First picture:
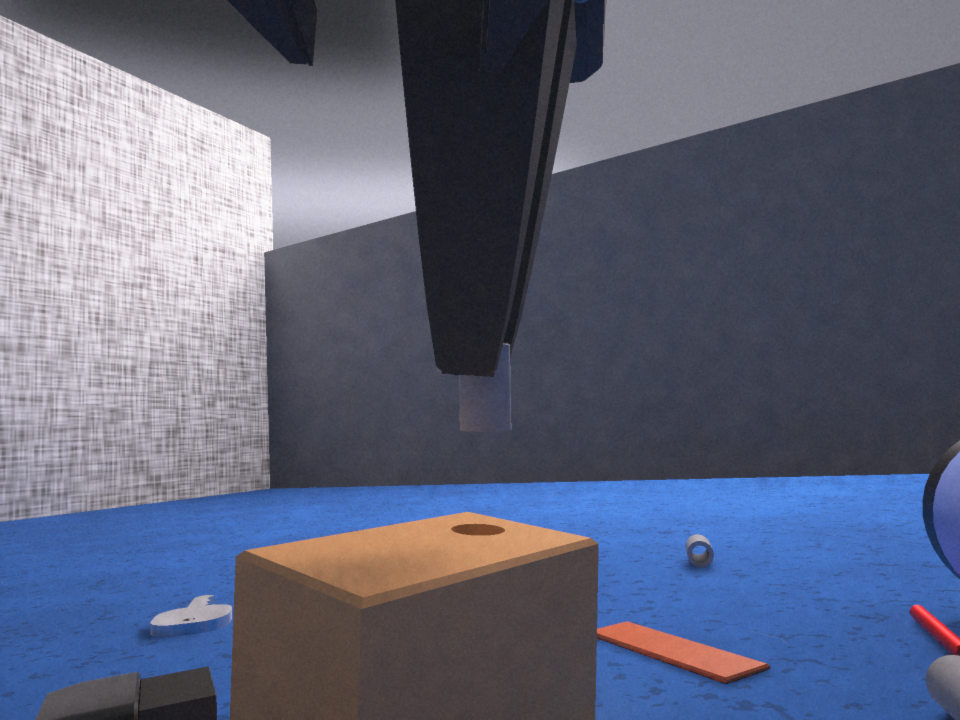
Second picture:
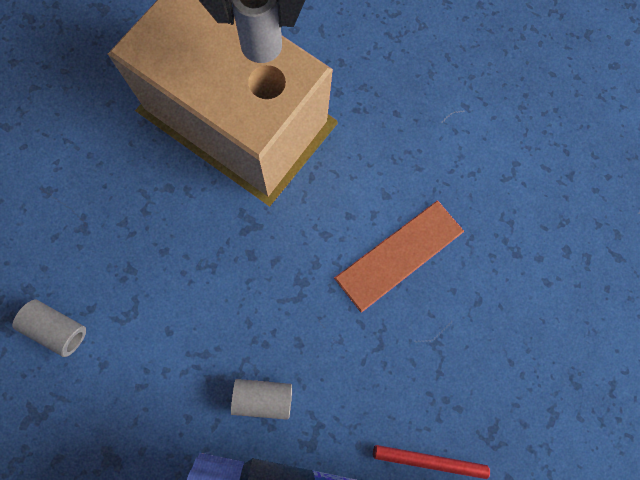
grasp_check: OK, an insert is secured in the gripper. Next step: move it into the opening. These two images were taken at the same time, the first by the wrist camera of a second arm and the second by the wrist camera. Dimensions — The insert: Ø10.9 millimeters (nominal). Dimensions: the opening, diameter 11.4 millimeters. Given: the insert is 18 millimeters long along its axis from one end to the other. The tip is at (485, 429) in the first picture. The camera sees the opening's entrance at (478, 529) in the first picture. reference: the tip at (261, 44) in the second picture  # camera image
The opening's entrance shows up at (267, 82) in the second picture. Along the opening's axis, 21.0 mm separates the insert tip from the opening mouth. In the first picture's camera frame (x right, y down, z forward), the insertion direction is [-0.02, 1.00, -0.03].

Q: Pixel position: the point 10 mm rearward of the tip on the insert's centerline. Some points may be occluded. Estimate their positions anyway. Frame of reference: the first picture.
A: (484, 382)

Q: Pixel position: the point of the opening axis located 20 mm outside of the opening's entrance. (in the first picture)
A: (480, 434)

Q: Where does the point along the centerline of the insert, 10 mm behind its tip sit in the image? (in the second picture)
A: (257, 19)

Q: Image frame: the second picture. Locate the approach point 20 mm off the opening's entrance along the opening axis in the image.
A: (261, 43)

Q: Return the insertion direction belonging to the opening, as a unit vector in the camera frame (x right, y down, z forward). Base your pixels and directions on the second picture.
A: [-0.03, 0.21, 0.98]

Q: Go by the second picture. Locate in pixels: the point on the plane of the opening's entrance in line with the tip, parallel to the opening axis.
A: (267, 85)

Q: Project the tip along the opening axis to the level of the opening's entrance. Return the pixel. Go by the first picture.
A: (483, 529)

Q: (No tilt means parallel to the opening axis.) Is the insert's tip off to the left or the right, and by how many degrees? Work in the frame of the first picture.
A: The right, 2°

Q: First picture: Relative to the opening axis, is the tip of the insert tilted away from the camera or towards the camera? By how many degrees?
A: 0°

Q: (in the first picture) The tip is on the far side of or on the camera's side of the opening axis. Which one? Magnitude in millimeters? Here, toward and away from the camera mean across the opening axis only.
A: 0.1 mm to the camera's side

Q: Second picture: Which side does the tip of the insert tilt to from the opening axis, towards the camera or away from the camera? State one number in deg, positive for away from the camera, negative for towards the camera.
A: -2

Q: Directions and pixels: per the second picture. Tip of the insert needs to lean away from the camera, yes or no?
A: Yes

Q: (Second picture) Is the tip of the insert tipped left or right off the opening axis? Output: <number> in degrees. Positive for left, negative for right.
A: 0
